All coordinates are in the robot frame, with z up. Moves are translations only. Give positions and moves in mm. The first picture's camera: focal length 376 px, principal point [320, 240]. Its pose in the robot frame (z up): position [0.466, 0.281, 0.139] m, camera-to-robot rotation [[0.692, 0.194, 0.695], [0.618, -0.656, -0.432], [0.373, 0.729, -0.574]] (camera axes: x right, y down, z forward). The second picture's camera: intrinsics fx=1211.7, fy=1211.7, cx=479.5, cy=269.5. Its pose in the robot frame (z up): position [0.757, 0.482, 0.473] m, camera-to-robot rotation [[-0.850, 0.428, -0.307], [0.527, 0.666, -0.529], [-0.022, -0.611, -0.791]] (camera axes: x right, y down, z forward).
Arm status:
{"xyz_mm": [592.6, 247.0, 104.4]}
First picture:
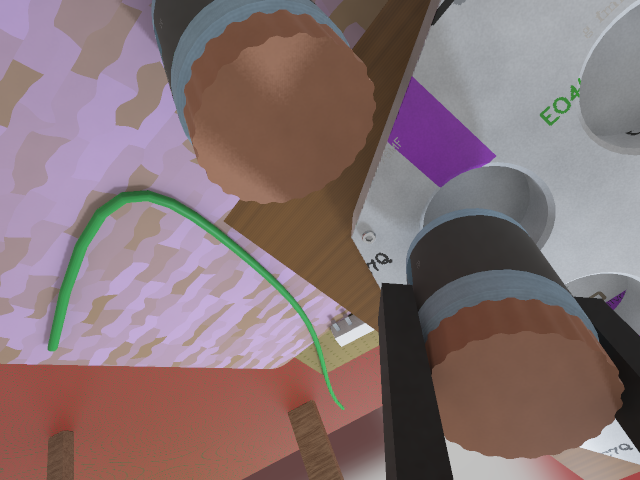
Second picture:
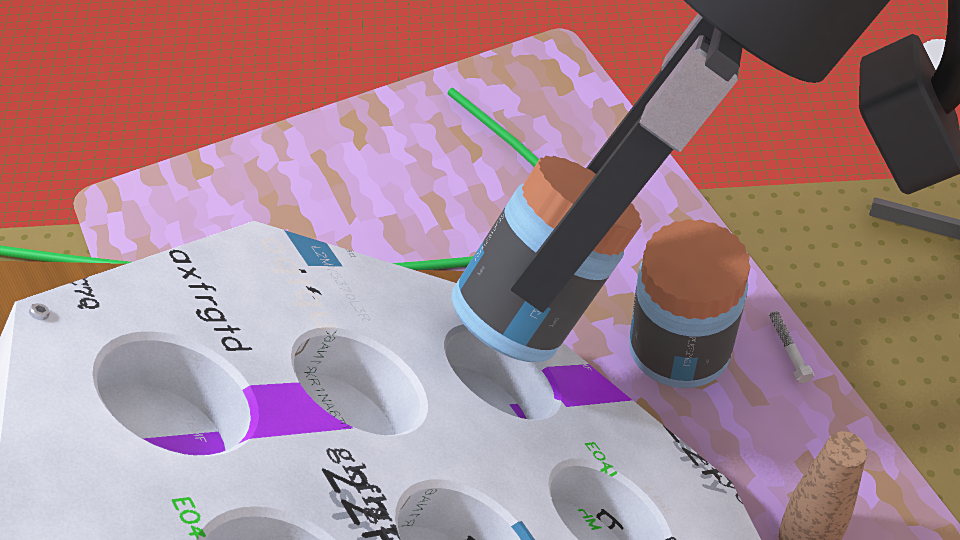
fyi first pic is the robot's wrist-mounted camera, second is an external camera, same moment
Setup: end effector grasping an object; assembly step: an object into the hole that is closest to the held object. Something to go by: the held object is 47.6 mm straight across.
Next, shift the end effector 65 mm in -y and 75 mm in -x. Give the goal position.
[517.6, 182.0, 104.4]
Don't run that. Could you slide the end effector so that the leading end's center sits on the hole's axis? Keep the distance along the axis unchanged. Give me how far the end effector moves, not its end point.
[0.2, 13.1, 0.1]
